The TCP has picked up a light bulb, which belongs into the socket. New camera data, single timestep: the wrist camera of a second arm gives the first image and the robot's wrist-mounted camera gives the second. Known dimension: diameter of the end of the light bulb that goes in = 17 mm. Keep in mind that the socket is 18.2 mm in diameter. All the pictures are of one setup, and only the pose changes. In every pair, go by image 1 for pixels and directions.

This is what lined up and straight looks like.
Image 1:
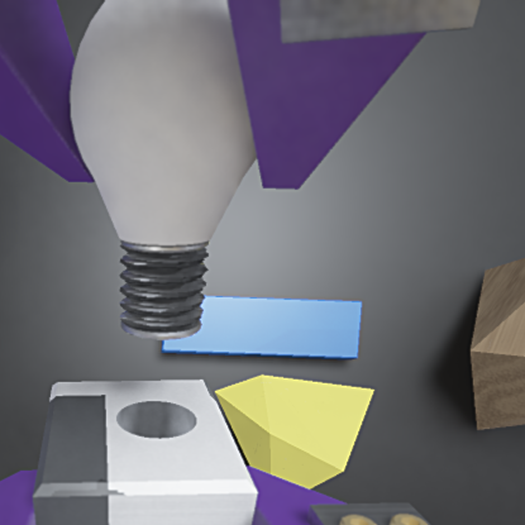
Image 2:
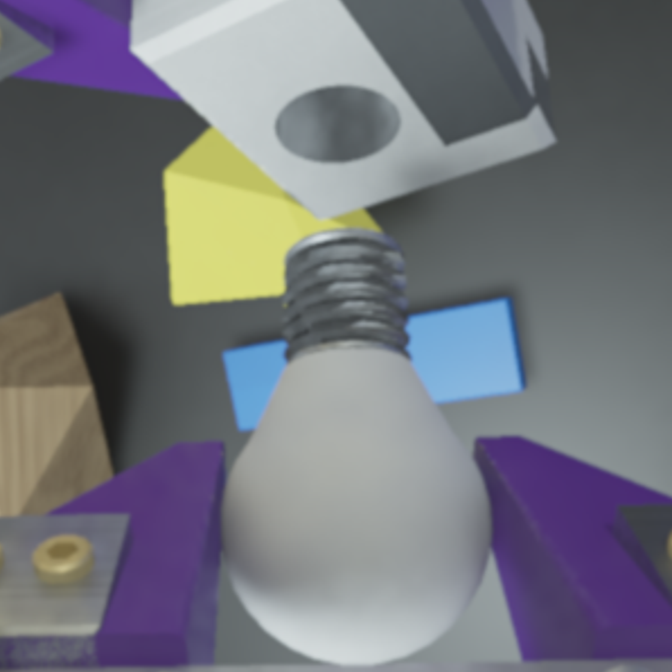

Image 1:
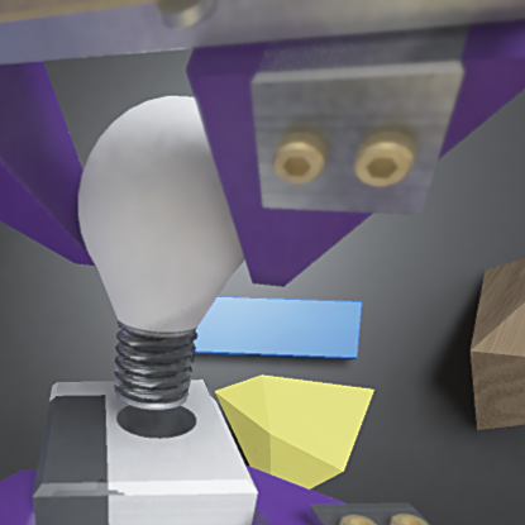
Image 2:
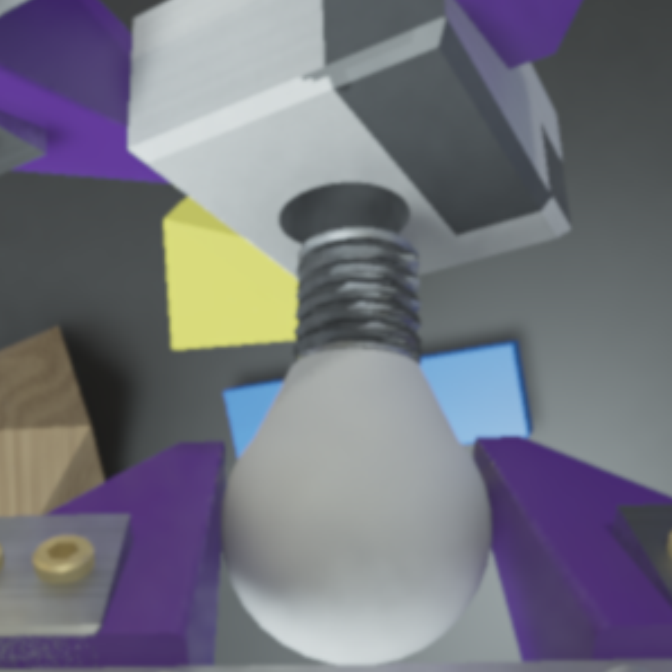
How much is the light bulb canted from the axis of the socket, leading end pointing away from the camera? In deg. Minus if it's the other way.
0

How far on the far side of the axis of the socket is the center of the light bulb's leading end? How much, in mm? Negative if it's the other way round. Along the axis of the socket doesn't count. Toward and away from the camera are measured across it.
0.9

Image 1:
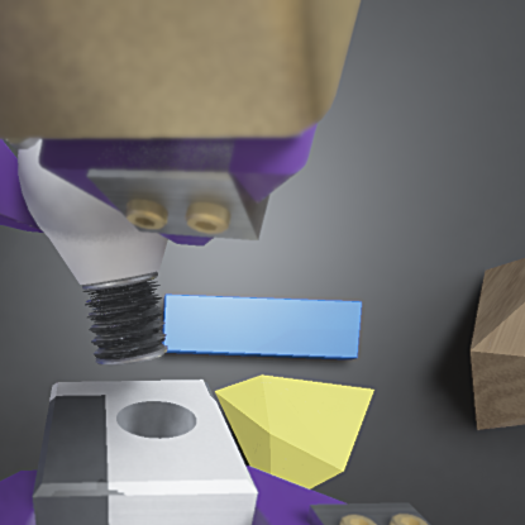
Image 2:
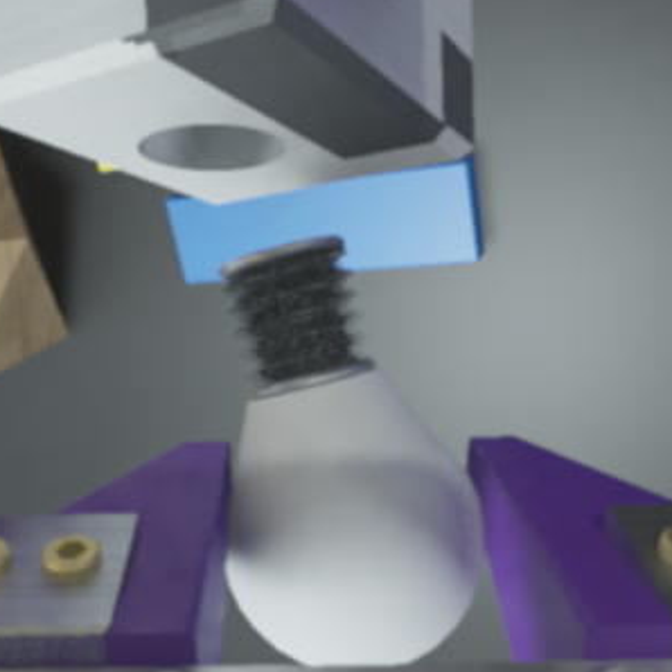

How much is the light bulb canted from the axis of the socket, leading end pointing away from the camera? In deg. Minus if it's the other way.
-10

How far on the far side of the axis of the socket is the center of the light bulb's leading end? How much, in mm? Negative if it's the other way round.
6.1

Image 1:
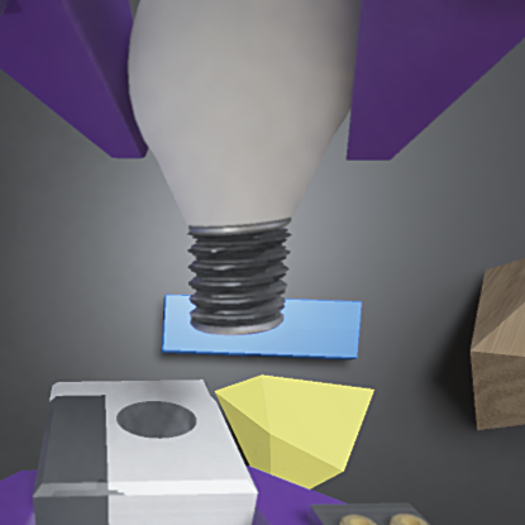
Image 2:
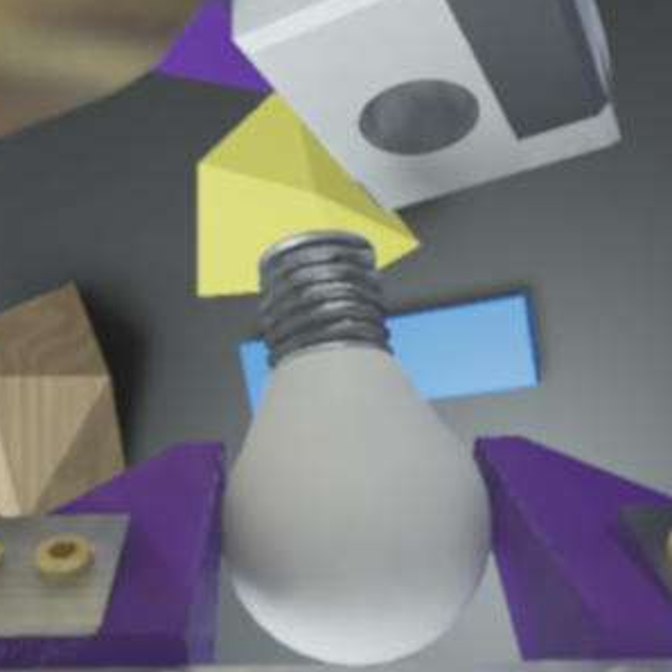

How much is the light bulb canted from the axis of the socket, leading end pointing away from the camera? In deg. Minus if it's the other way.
-2

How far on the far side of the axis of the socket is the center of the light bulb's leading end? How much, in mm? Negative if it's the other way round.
-9.1

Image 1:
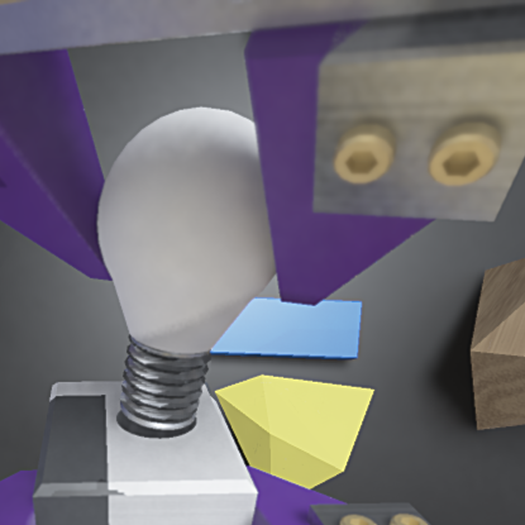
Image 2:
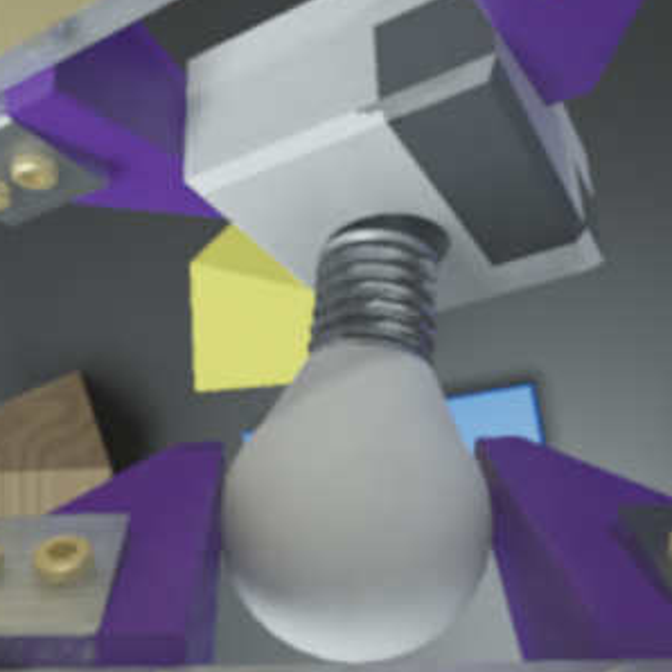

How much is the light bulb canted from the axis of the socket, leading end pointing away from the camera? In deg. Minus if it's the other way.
2

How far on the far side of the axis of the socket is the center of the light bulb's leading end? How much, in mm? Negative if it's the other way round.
-4.2

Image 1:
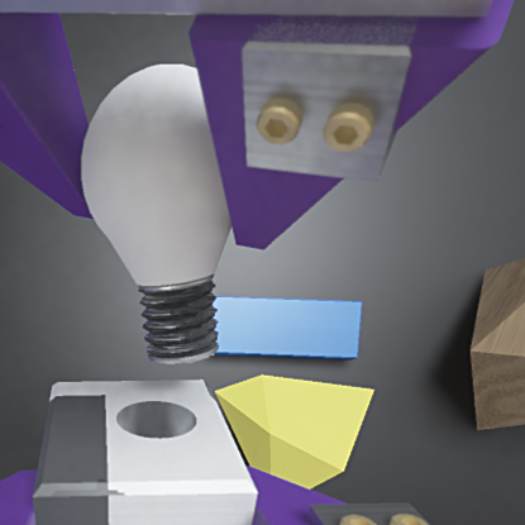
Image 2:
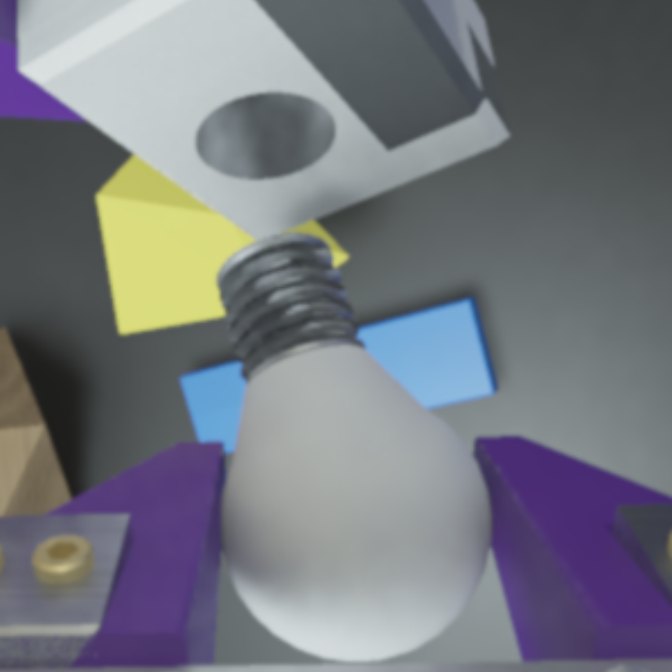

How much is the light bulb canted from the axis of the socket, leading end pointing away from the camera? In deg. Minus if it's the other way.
-3

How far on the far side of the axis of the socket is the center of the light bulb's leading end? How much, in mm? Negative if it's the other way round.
11.0
